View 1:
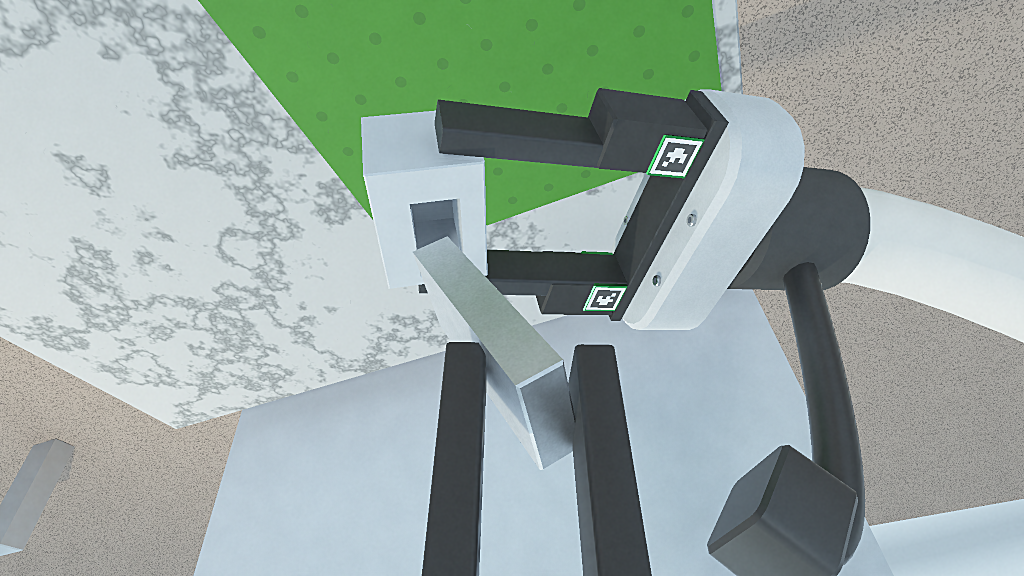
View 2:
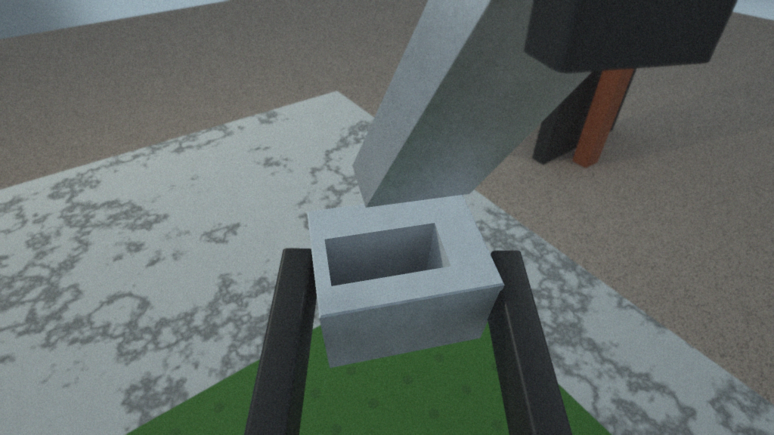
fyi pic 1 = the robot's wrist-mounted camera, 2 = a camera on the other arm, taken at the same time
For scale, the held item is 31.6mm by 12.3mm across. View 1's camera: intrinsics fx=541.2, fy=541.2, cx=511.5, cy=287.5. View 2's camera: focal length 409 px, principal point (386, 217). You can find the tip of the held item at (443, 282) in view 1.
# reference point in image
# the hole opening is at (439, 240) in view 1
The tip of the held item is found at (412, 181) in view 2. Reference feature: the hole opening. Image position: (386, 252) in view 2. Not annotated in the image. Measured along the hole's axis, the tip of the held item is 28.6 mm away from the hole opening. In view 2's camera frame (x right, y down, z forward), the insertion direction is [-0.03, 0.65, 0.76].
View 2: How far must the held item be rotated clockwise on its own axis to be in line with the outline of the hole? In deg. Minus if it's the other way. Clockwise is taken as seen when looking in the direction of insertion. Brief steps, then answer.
Across its tip, its midline runs from (406, 164) to (419, 199)
Matched to the hole, that would run from (408, 164) to (416, 199)
So it's rolled about 9° anticlockwise
Final answer: 9
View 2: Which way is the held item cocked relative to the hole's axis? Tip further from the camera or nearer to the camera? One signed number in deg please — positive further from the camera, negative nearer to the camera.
11
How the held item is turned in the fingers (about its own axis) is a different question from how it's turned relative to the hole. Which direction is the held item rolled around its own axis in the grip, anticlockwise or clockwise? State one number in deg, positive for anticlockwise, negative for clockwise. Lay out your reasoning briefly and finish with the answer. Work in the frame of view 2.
Across its tip, its midline runs from (406, 164) to (419, 199)
Square in the fingers, that would run from (410, 164) to (414, 199)
So it's rolled about 15° anticlockwise
Final answer: 15
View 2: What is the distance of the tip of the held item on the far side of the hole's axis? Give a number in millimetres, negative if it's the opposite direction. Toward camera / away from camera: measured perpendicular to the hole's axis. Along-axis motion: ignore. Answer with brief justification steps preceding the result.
View 2: tip at (412, 181), hole at (386, 252)
View 1: tip at (443, 282), hole at (439, 240)
Let g be the gap along the axis, d the offset away from view 2's camera, and s the offset to the right in view 2
s ≈ 6.0 mm
In view 2 it looks 19.3 mm out along the axis: 0.59 g + 0.81 d - 0.03 s = 19.3
In view 1 it looks 14.0 mm out along the axis: 0.67 g - 0.24 d - 0.71 s = 14.0
Solving: g = 28.4 mm, d = 3.3 mm
Final answer: 3.3
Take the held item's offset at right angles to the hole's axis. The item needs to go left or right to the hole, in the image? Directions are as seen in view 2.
Left
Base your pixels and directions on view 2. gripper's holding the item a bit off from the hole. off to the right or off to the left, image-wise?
to the right
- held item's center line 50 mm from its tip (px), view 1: (510, 367)
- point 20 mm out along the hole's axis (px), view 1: (445, 277)
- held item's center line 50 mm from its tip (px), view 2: (525, 26)
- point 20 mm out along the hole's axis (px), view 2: (388, 210)
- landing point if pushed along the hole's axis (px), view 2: (405, 245)
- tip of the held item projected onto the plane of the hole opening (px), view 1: (433, 227)
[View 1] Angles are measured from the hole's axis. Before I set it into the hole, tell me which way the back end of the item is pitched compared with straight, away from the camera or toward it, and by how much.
Toward the camera by 14°
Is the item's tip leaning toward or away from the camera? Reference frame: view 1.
It's leaning away from the camera.
